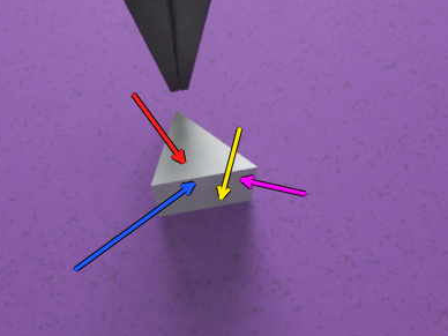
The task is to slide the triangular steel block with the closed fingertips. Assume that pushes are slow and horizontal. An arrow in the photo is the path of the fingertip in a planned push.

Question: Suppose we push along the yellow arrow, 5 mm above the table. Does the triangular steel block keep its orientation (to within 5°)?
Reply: No.
